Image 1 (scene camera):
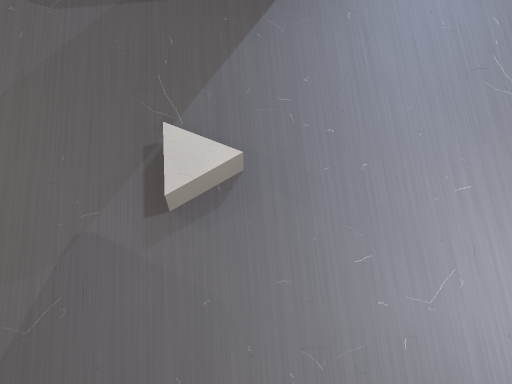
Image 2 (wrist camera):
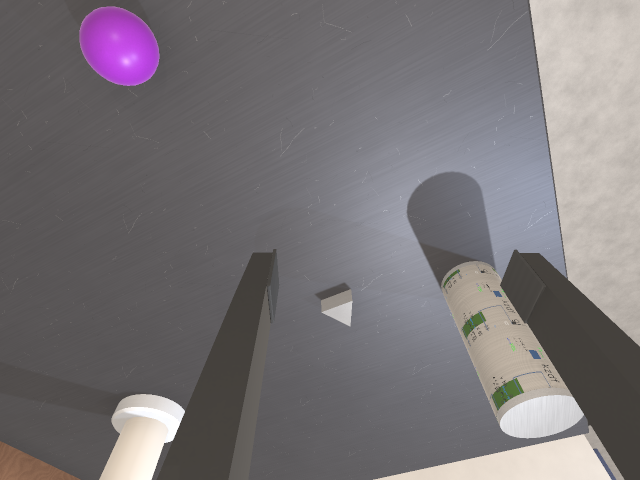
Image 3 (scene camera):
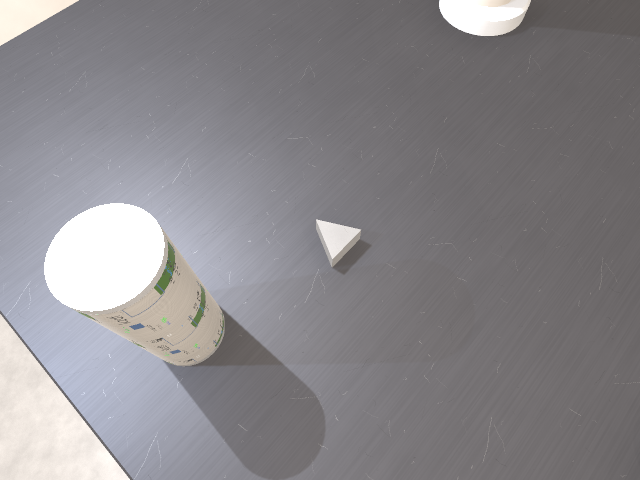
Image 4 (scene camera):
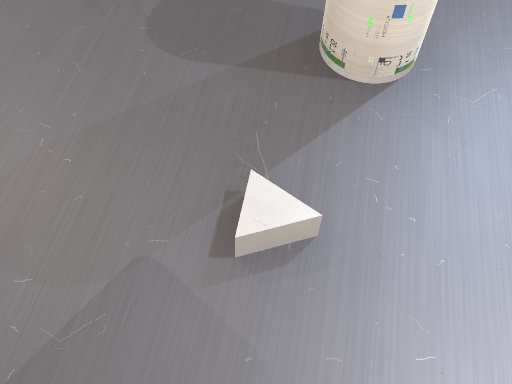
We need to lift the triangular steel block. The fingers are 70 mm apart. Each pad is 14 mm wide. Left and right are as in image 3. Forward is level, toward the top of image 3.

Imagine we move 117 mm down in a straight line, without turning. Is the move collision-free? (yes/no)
yes
